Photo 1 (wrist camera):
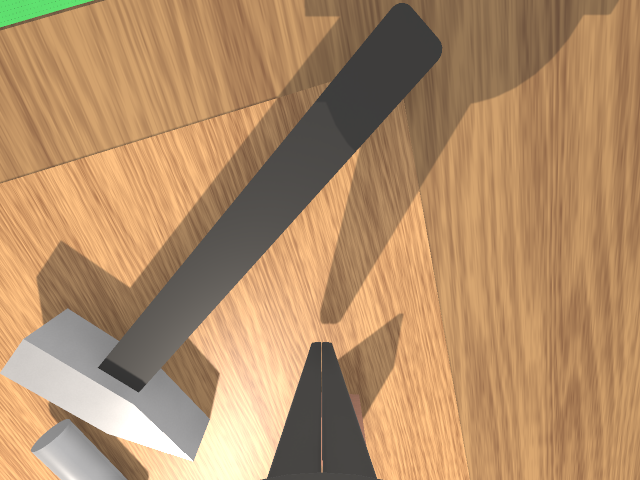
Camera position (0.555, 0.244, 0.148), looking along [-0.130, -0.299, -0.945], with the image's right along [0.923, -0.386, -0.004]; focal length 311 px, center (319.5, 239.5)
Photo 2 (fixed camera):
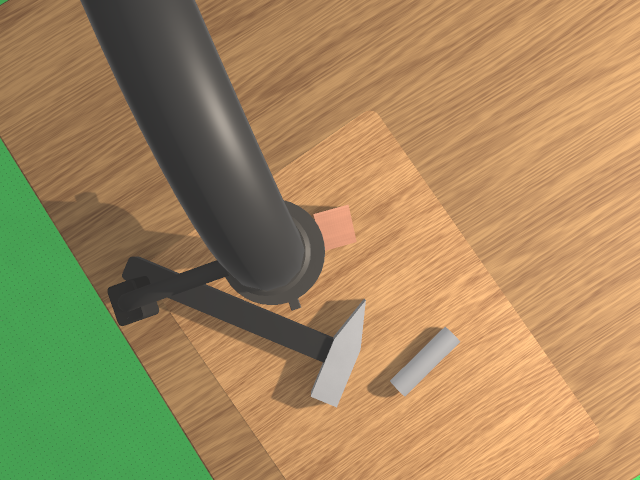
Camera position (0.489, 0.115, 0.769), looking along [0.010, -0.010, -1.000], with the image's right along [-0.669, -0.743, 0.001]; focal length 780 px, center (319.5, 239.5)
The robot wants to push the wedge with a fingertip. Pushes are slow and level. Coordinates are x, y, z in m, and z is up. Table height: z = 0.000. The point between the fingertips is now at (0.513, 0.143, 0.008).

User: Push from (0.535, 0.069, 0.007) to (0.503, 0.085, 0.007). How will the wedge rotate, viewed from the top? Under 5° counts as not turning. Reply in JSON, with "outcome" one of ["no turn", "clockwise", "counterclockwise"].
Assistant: {"outcome": "no turn"}
